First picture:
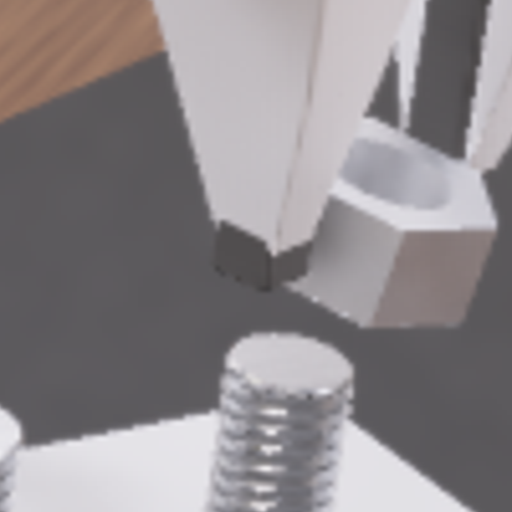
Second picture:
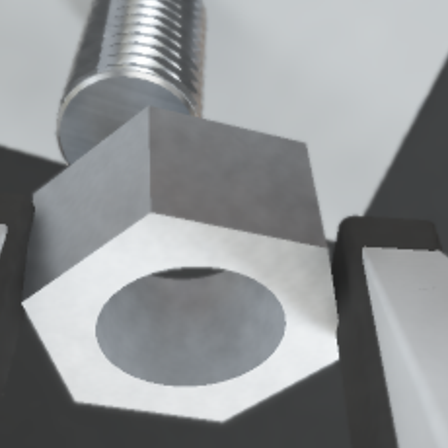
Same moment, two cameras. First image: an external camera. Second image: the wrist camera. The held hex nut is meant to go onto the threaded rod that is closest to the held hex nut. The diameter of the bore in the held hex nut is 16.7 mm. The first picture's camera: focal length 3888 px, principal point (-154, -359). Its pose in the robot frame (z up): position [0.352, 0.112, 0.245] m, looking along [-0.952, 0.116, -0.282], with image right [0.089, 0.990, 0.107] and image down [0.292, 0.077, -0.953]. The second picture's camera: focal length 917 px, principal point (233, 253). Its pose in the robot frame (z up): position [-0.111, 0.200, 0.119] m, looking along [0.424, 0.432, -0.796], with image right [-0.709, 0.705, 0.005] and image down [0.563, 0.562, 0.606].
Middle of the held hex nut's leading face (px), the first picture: (352, 269)
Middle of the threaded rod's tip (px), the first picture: (291, 361)
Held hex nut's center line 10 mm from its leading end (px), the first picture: (378, 198)
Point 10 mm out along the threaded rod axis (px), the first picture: (303, 287)
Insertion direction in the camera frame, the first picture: [-0.11, 0.95, 0.28]
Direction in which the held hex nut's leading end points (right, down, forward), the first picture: [-0.27, 0.91, 0.32]
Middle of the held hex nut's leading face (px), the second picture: (185, 222)
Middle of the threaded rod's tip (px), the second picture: (128, 138)
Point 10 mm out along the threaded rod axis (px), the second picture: (119, 190)
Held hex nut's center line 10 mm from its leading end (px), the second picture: (189, 299)
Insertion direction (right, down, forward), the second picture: [0.00, -0.61, 0.80]
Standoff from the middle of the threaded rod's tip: 11.5 mm
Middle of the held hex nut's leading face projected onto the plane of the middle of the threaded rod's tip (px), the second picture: (189, 160)
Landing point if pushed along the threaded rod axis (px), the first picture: (338, 354)

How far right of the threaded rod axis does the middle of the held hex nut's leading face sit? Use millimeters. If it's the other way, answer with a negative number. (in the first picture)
5.5

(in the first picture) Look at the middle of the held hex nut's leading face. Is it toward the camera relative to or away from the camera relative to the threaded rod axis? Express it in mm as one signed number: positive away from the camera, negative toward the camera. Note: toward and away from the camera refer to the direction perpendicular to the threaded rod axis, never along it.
4.2

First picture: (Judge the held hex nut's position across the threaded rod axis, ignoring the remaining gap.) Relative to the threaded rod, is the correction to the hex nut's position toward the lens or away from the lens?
Toward the lens

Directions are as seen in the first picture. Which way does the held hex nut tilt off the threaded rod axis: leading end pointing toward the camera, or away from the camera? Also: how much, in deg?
1° away

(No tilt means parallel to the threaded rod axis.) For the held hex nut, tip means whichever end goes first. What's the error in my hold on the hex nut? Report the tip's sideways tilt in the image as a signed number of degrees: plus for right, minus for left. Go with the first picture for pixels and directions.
-10°

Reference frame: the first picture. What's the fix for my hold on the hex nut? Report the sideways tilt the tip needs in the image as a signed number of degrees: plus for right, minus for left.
10°

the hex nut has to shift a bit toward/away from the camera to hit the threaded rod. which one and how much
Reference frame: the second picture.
toward, 1.8 mm

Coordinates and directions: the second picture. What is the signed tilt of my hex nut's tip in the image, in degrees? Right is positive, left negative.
-5°
